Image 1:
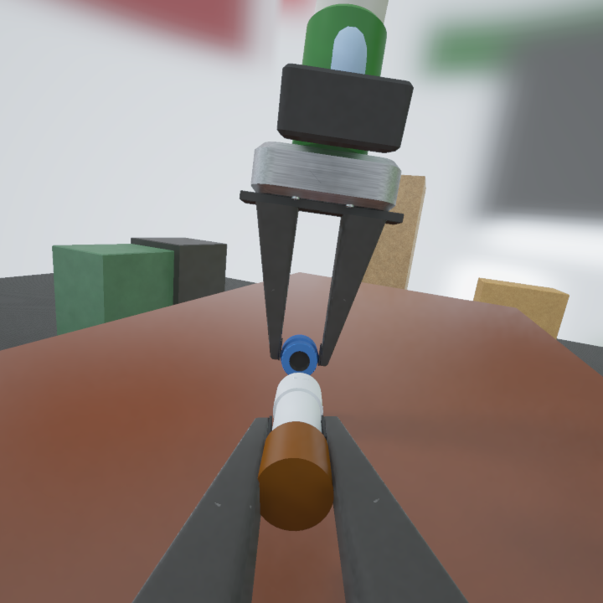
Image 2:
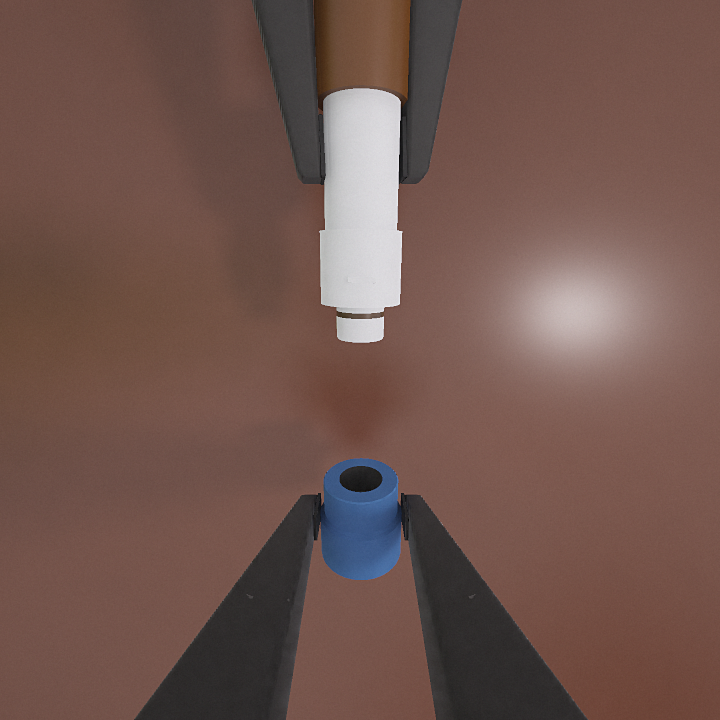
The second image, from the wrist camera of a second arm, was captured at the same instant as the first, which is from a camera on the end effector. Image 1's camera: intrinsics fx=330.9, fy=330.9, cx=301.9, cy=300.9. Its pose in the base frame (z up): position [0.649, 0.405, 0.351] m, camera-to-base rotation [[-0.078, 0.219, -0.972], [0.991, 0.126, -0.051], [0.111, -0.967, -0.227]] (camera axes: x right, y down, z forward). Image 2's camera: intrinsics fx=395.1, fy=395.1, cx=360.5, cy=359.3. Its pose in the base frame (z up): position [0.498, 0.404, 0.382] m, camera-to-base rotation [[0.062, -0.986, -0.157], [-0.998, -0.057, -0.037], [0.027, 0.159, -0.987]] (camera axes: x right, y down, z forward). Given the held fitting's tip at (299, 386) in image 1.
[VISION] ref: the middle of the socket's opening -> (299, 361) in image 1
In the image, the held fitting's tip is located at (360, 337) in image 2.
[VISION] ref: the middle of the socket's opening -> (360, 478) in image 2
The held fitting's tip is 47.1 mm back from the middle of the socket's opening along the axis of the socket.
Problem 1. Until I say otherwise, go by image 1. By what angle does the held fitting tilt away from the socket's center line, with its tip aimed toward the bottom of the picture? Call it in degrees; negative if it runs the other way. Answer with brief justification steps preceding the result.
Tip at (299, 386)
50 mm back along its center line: (296, 436)
If it were straight, that would be at (299, 427)
The difference has a component of 8.7 px toward the bottom of the picture
At about 2.52 px/mm, that's 8.7 / 2.52 = 3.5 mm
Its rear end leans asin(3.5 / 50) = 4° that way, so its tip points toward the top of the picture
Final answer: -4

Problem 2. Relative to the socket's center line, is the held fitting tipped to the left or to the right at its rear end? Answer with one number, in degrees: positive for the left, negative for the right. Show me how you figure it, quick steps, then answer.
Tip at (299, 386)
50 mm back along its center line: (296, 436)
If it were straight, that would be at (299, 427)
The difference has a component of 2.6 px to the left
At about 2.58 px/mm, that's 2.6 / 2.58 = 1.0 mm
Its rear end leans asin(1.0 / 50) = 1° that way, so its tip points to the right
Final answer: 1

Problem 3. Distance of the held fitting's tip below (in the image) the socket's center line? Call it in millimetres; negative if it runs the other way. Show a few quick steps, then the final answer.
Tip at (299, 386), socket at (299, 361)
Gap along the axis ≈ 47.1 mm
Pushed straight in, it lands at (299, 364)
Its miss has a component of 3.1 px toward the bottom of the picture
Scale that way ≈ 1.45 px/mm
Offset = 3.1 / 1.45 = 2.1 mm
Final answer: 2.1
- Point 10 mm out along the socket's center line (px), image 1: (299, 365)
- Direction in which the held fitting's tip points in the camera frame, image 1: [0.01, -0.13, 0.99]
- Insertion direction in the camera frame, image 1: [-0.01, -0.06, 1.00]
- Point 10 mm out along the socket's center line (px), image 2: (360, 451)
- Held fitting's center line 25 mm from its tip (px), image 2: (360, 249)
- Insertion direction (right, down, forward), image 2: [0.00, 0.95, 0.32]
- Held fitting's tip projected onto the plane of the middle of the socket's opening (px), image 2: (360, 474)

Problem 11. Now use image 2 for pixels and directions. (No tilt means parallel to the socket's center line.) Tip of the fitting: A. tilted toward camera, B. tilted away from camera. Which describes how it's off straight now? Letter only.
A
